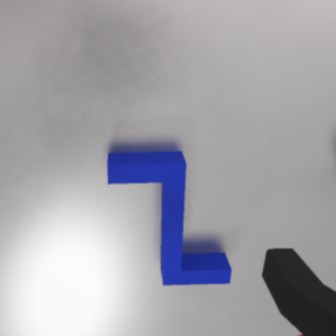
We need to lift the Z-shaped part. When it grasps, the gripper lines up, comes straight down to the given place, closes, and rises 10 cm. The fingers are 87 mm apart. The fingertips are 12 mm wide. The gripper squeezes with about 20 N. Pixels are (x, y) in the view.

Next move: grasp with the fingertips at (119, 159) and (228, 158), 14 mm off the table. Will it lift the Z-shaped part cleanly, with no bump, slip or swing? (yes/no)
no
